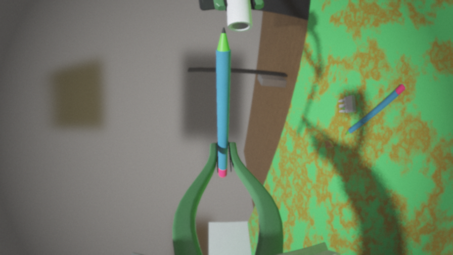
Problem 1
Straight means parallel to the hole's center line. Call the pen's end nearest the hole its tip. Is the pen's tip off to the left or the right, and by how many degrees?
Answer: The right, 3.3°
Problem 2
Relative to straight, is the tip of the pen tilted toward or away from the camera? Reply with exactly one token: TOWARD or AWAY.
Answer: TOWARD
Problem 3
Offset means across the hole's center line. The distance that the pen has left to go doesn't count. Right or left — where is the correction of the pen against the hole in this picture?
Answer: Right
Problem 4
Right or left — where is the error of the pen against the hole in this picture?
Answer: Left
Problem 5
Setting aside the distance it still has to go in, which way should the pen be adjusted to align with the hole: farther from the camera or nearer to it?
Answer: Farther
